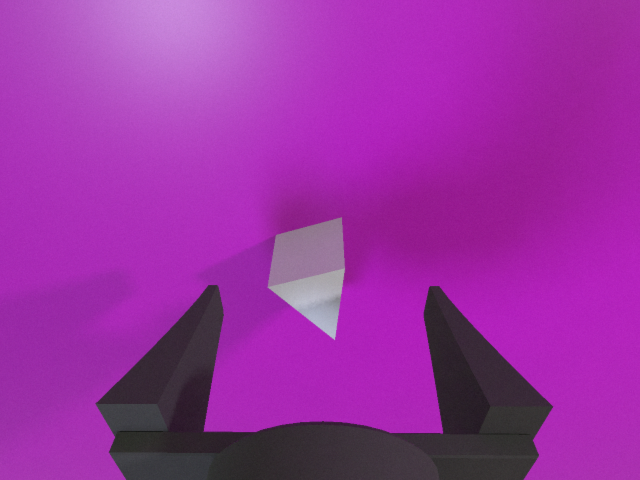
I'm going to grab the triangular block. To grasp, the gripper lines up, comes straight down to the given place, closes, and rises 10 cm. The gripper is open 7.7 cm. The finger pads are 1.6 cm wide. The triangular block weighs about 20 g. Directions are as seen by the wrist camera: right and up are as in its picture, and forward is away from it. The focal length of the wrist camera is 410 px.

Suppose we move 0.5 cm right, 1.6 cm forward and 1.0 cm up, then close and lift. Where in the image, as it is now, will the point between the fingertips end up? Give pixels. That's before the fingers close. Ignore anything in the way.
(335, 270)

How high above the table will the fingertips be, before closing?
2.7 cm

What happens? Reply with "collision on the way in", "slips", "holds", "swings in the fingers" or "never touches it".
holds
